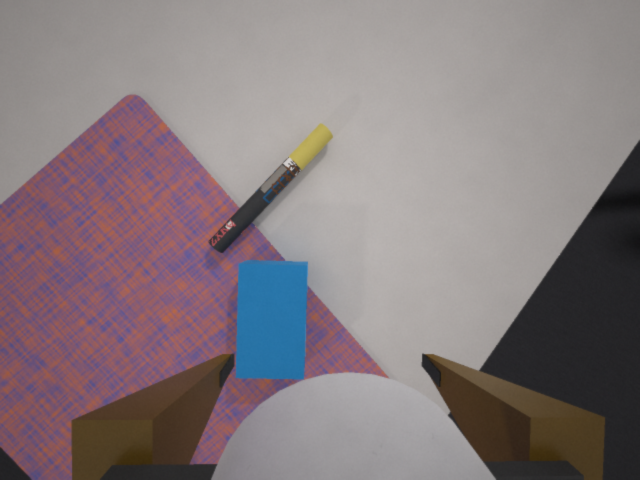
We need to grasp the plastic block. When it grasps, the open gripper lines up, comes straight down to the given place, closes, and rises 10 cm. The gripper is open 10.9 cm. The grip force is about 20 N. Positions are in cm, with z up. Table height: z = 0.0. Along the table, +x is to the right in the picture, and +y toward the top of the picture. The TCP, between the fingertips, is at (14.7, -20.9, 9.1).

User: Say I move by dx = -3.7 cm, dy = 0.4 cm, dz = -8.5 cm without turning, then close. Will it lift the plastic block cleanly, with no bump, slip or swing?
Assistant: Yes.

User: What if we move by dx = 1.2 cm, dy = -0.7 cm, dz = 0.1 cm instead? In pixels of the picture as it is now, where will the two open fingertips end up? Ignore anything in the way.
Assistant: (255, 372) and (442, 372)

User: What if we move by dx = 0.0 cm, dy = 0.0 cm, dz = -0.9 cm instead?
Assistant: (238, 353) and (416, 353)

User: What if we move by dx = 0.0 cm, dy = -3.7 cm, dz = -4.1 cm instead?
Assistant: (251, 382) and (398, 382)

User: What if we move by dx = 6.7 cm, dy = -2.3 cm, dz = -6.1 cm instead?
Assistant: (339, 350) and (471, 351)
